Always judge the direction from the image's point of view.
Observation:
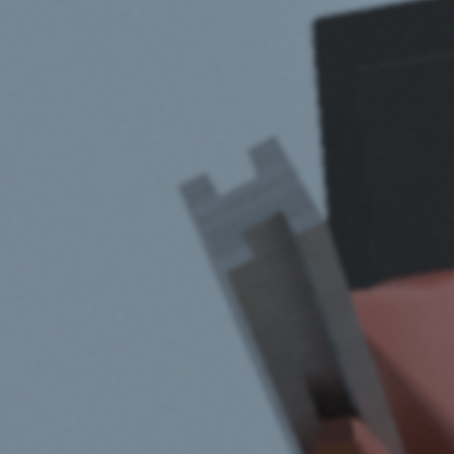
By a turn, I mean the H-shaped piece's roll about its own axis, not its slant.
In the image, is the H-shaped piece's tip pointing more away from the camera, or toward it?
Toward
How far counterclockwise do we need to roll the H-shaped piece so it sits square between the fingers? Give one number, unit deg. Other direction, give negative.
-23
